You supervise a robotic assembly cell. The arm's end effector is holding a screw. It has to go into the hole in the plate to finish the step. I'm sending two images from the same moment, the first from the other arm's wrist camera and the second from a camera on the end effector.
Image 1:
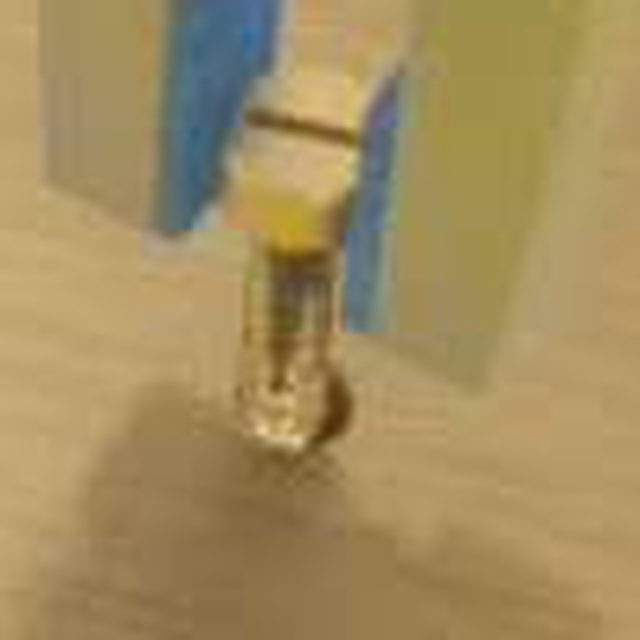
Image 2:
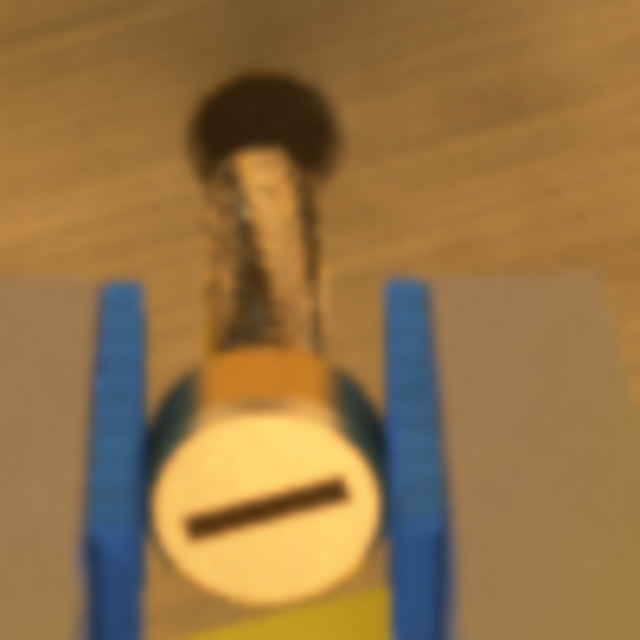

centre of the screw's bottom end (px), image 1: [277, 415]
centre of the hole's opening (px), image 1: [297, 398]
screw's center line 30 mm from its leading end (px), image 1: [309, 130]
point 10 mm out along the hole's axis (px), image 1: [308, 309]
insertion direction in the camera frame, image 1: [-0.02, 0.64, 0.77]
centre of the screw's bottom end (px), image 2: [263, 194]
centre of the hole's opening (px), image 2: [264, 139]
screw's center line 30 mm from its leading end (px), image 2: [266, 508]
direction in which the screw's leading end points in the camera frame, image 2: [-0.03, -0.44, 0.90]
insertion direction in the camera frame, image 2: [-0.03, -0.44, 0.90]
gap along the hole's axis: 1.1 mm
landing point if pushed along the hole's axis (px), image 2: [263, 184]
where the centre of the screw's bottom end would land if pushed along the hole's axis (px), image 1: [276, 425]
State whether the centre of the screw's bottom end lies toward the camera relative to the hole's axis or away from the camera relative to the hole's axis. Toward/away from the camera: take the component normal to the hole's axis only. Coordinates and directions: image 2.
away
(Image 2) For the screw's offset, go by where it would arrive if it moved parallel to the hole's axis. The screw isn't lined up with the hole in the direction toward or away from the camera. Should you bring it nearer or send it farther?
Nearer
